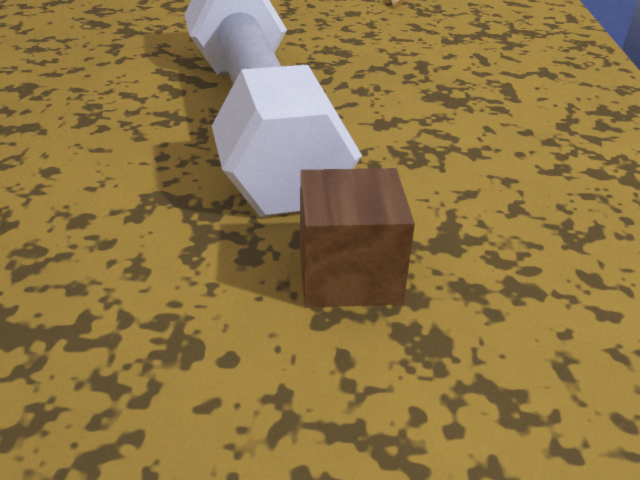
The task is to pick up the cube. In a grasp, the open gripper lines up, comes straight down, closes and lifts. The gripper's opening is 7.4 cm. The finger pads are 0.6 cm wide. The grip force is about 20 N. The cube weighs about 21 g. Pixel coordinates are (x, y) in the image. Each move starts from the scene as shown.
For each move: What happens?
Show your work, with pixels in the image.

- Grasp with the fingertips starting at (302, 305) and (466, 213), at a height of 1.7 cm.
Way in: clear.
The fingers overlap it by 1.5 cm from their tips.
They meet a corner or a slope.
That's too steep for friction to hold.
Answer: It slips out as the fingers close.

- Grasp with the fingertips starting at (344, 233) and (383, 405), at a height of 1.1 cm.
Way in: a finger hits the cube at (339, 181).
Answer: A finger hits the cube on the way in.

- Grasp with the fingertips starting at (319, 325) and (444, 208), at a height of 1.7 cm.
Way in: clear.
The fingers overlap it by 1.5 cm from their tips.
They meet a corner or a slope.
That's too steep for friction to hold.
Answer: It slips out as the fingers close.

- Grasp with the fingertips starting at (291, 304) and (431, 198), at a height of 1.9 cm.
Way in: clear.
The fingers overlap it by 1.4 cm from their tips.
They meet a corner or a slope.
That's too steep for friction to hold.
Answer: It slips out as the fingers close.

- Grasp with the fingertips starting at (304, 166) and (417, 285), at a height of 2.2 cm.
Way in: a finger hits the dumbbell at (307, 105).
Answer: A finger hits the dumbbell on the way in.
